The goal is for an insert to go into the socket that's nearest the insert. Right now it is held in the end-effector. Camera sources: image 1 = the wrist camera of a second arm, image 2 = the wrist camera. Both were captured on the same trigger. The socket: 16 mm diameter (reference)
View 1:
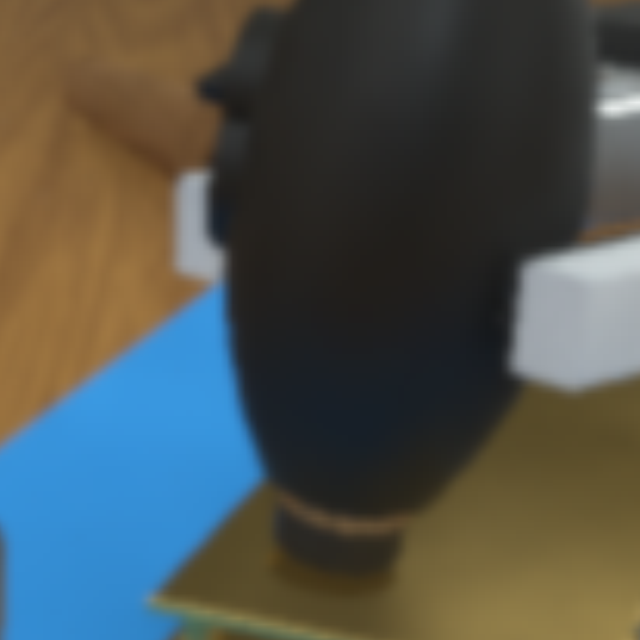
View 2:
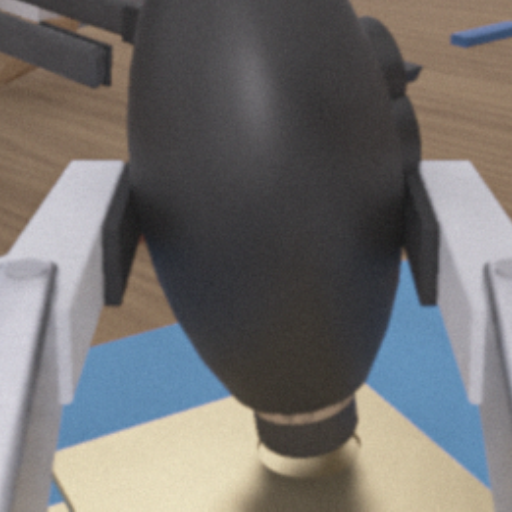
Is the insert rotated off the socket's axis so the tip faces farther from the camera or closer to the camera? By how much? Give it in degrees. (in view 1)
4 deg farther

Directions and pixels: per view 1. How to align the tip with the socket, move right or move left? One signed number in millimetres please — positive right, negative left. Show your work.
Tip at (335, 545), socket at (332, 567)
Gap along the axis ≈ 2.9 mm
Pushed straight in, it lands at (333, 567)
Its miss has a component of 0.5 px right
Scale that way ≈ 8.33 px/mm
Offset = 0.5 / 8.33 = 0.1 mm
So: -0.1

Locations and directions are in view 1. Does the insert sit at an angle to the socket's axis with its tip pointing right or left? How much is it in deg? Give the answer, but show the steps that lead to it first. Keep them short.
Tip at (335, 545)
50 mm back along its center line: (419, 139)
If it were straight, that would be at (380, 126)
The difference has a component of 40.1 px right
At about 9.3 px/mm, that's 40.1 / 9.3 = 4.3 mm
Its tail end leans asin(4.3 / 50) = 5° that way, so its tip points left
So: 5 deg left

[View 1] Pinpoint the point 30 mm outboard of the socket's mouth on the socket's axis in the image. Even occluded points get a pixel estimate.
(358, 328)

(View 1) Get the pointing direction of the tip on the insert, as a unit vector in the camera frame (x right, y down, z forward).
[-0.12, 0.86, 0.50]

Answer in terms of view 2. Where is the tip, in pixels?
(308, 428)

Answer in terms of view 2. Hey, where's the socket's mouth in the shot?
(308, 445)

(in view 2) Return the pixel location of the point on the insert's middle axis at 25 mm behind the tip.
(284, 279)

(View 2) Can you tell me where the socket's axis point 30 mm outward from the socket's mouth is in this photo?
(303, 264)

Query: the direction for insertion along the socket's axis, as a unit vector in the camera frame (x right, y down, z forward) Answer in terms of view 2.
[0.04, 0.97, 0.24]

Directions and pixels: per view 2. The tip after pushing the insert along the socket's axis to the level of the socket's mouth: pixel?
(308, 445)
